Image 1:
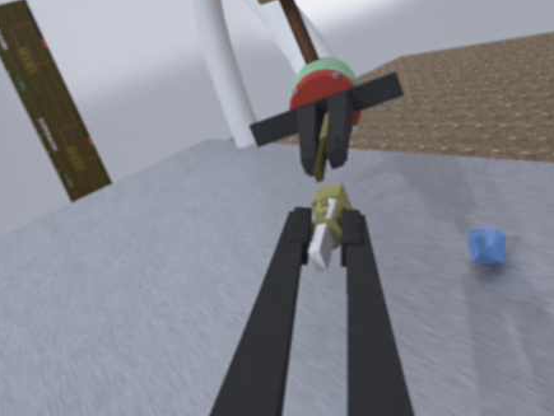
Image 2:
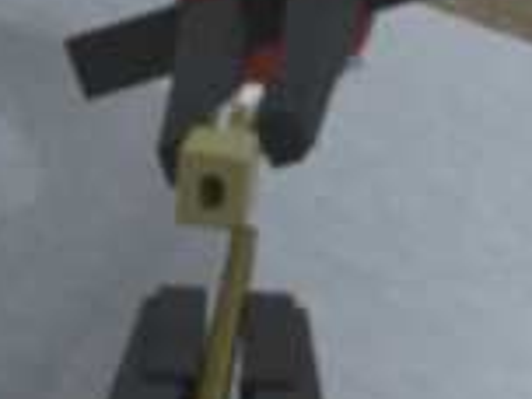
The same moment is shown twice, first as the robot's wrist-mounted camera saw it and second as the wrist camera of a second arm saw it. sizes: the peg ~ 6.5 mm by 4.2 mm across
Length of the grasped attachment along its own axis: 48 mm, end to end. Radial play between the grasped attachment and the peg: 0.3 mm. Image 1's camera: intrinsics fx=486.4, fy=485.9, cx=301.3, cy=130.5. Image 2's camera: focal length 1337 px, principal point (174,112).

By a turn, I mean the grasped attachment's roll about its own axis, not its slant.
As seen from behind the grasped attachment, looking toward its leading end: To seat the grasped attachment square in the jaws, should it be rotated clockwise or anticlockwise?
Clockwise
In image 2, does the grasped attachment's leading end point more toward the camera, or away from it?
Toward
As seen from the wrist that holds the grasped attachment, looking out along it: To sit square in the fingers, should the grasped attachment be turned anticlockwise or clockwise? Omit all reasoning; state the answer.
Clockwise
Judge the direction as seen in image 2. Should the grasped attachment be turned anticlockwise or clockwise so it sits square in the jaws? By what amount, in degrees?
Anticlockwise, 22.4°
